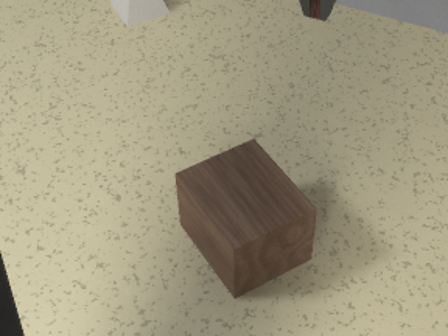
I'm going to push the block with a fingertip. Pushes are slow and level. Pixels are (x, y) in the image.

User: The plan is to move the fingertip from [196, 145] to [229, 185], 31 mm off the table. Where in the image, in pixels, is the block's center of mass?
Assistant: [244, 217]

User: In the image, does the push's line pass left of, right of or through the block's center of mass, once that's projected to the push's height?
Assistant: Through it

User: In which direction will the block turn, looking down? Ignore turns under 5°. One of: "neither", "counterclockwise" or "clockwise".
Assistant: neither
